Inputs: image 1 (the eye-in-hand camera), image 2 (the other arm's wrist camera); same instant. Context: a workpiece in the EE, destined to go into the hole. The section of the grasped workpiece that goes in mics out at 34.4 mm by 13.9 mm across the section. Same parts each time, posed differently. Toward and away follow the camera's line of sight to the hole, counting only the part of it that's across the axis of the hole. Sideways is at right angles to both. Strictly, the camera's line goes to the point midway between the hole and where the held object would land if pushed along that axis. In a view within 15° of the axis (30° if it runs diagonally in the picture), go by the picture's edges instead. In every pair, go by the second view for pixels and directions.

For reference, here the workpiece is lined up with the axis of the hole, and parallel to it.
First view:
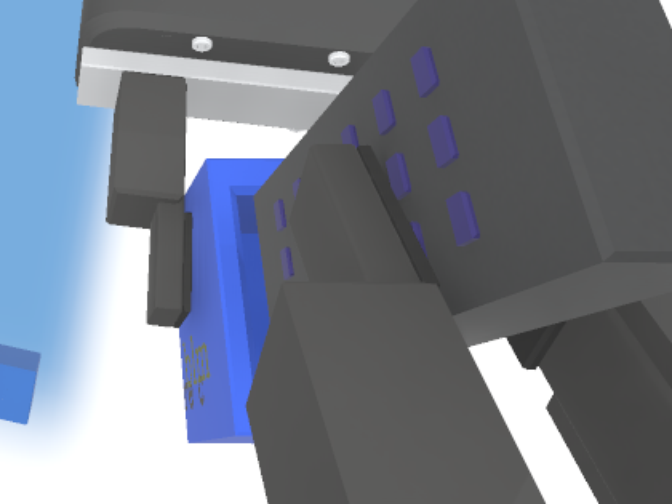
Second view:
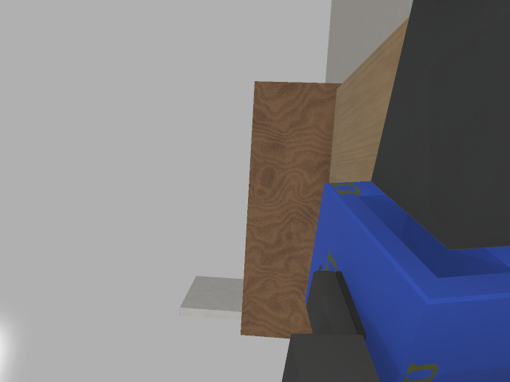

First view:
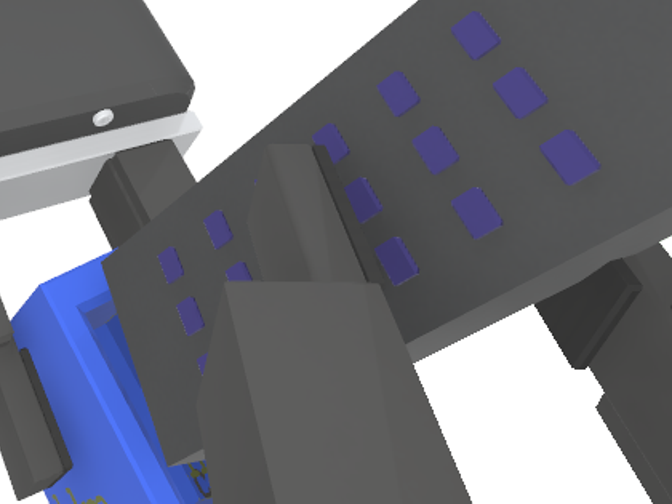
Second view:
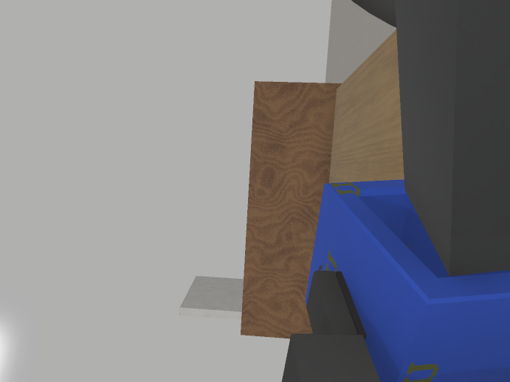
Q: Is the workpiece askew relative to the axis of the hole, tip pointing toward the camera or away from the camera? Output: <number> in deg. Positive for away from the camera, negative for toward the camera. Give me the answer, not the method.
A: 12.5
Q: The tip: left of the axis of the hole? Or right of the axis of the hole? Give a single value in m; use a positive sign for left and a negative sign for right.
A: -0.0063
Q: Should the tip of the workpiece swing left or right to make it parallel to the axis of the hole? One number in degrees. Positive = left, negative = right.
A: 13.2
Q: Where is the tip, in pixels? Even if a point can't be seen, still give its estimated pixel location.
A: [456, 223]
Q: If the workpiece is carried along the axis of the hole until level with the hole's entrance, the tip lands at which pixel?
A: [451, 236]
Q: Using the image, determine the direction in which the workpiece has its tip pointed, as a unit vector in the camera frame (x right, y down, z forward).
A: [0.31, 0.79, 0.52]

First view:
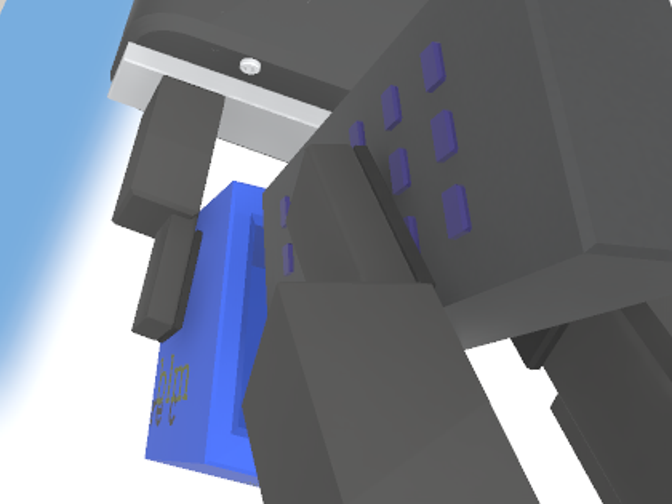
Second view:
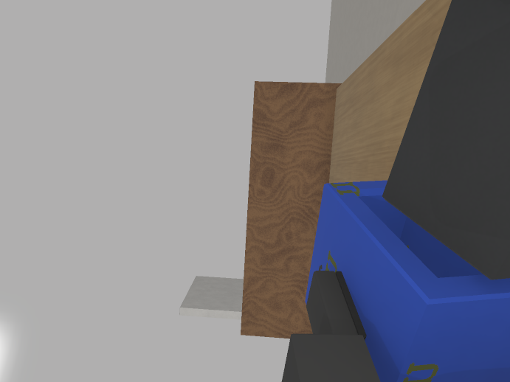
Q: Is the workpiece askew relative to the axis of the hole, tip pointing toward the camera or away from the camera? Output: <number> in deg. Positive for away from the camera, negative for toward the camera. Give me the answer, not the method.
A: -3.2
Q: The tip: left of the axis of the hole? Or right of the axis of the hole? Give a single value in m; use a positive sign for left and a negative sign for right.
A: -0.0058
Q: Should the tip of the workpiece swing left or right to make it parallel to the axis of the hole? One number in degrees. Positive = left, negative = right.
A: -4.1
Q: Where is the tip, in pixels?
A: [451, 232]
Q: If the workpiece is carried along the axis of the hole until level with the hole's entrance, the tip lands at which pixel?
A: [448, 240]
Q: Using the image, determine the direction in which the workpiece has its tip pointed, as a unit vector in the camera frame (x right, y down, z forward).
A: [-0.09, 0.86, 0.51]

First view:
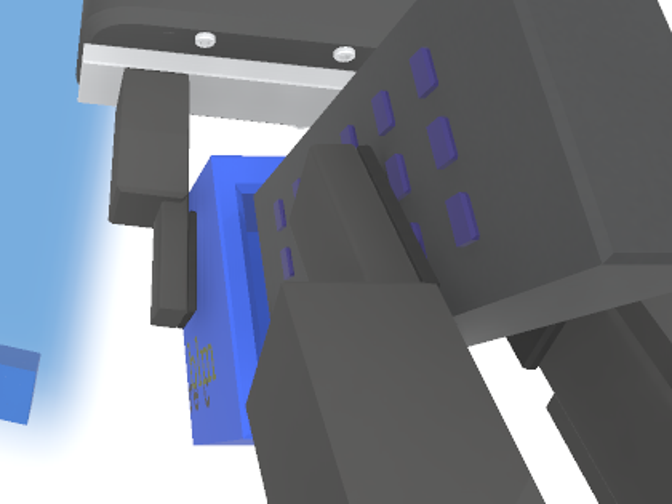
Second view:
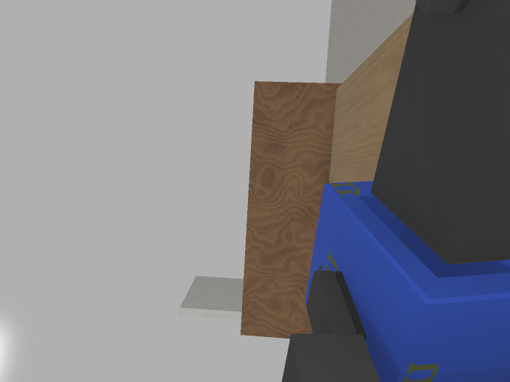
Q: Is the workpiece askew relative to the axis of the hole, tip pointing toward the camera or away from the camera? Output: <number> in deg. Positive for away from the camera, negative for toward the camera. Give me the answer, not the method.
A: -0.2
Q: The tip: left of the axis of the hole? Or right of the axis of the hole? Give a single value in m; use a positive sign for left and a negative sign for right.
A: -0.0007
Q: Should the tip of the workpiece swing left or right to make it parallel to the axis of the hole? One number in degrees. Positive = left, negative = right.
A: 0.0
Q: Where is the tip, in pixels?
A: [428, 223]
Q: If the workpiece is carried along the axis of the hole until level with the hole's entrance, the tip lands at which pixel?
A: [428, 224]
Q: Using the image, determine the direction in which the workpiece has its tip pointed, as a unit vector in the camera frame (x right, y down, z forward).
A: [0.00, 0.86, 0.51]

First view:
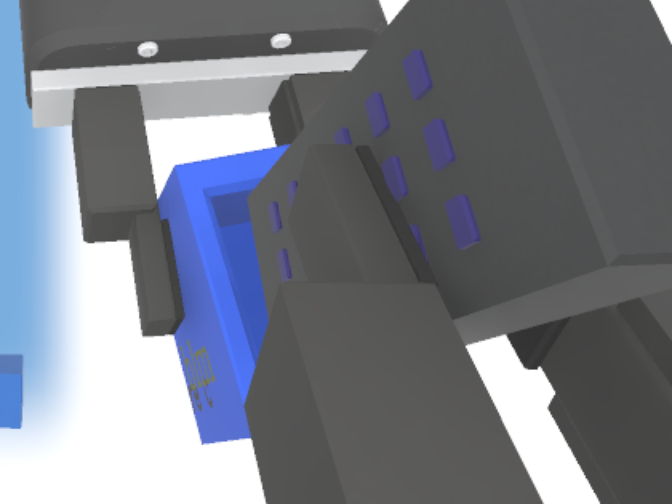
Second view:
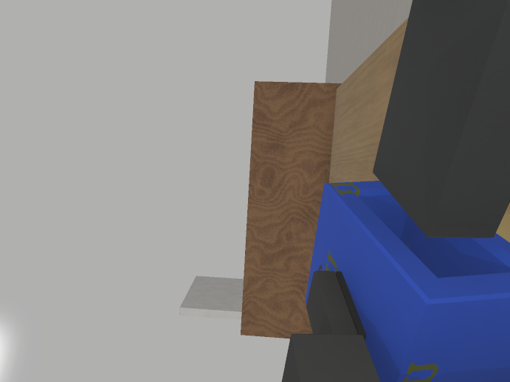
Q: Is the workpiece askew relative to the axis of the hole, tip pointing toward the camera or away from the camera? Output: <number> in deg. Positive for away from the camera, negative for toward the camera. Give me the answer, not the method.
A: 0.0
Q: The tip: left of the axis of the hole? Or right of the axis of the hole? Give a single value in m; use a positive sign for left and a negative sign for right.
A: 0.0021
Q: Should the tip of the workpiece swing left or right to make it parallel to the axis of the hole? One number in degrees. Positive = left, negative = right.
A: 0.0
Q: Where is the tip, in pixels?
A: [422, 202]
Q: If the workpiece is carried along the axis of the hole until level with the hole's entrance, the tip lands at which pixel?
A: [417, 218]
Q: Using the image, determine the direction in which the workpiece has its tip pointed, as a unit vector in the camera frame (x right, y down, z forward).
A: [0.00, 0.86, 0.51]

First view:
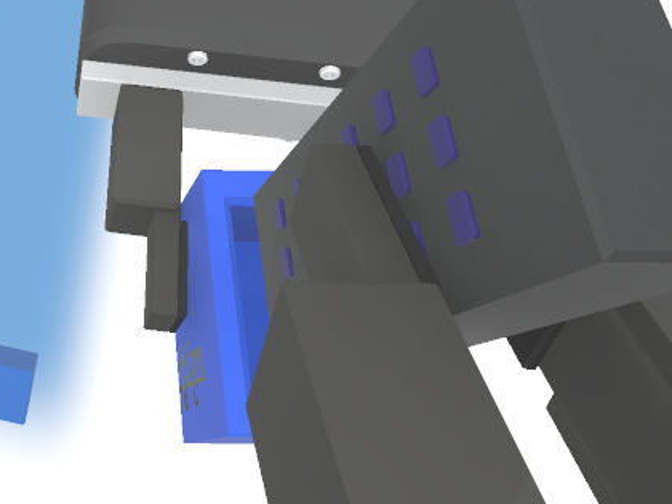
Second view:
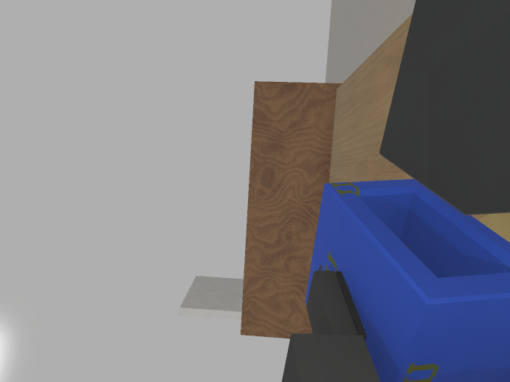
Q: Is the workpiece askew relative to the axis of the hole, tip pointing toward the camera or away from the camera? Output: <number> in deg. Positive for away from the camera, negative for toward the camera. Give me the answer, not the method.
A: -0.1
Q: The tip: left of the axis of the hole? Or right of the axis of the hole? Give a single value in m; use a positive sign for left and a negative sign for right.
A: -0.0004
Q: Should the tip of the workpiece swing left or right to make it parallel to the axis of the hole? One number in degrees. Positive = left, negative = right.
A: -0.2
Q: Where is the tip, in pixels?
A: [441, 179]
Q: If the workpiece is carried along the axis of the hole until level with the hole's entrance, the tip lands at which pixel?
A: [427, 222]
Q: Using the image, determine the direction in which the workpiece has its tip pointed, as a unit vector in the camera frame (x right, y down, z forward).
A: [0.00, 0.86, 0.51]
